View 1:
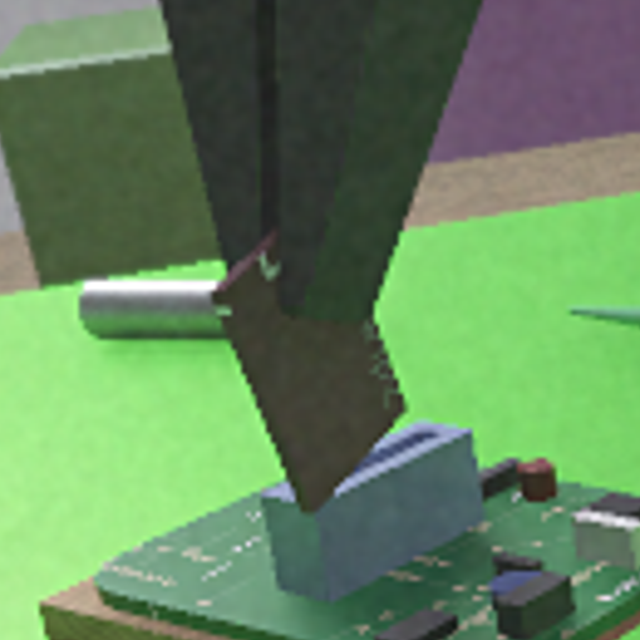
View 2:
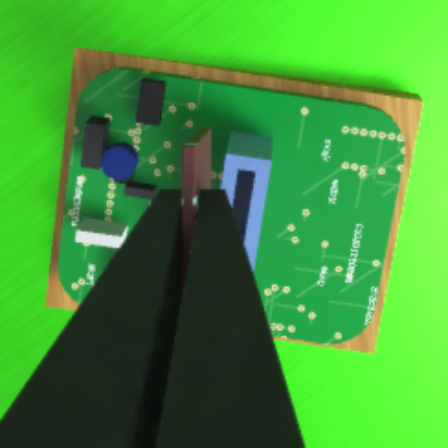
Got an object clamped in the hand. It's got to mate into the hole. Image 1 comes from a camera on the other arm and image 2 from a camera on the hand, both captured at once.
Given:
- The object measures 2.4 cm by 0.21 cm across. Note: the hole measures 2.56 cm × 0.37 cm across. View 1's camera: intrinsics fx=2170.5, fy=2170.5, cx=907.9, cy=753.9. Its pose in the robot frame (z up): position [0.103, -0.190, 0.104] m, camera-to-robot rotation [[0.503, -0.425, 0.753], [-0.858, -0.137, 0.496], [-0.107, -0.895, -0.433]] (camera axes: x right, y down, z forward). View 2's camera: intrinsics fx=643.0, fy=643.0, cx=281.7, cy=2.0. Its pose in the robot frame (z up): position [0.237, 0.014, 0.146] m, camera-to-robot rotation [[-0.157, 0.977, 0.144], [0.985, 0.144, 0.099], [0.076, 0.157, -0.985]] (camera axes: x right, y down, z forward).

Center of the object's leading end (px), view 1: (356, 460)
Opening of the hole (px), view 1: (369, 460)
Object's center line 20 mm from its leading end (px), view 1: (304, 326)
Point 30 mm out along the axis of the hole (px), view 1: (333, 241)
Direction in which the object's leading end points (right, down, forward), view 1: [0.16, 0.74, 0.65]
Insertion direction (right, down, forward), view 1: [0.04, 0.88, 0.47]
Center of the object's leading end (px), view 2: (205, 188)
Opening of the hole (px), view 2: (237, 227)
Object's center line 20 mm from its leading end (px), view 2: (195, 209)
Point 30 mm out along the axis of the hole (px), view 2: (225, 317)
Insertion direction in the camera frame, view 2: [0.00, -0.15, 0.99]
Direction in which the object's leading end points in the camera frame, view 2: [-0.03, 0.11, 0.99]
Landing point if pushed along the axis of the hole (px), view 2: (208, 178)
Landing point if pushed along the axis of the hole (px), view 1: (362, 493)
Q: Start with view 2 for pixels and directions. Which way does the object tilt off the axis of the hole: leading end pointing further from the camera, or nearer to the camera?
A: Further
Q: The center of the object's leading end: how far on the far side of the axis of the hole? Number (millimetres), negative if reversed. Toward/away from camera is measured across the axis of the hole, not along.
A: -9.4
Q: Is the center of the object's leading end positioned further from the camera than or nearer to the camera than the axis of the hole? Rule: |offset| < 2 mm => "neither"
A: Nearer
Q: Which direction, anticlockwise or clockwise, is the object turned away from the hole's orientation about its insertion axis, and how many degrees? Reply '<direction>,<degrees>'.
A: anticlockwise,9
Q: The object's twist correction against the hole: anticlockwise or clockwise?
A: The twist correction is clockwise.
